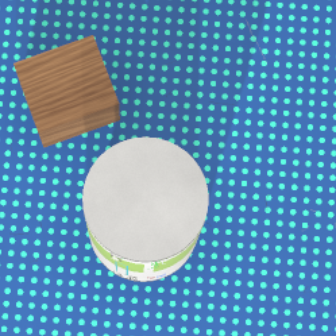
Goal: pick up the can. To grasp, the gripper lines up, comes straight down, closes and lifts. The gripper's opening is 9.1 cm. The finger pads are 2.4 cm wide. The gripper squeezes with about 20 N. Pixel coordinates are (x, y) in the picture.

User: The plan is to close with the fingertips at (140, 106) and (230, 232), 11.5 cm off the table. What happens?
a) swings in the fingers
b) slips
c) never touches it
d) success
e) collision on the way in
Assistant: c
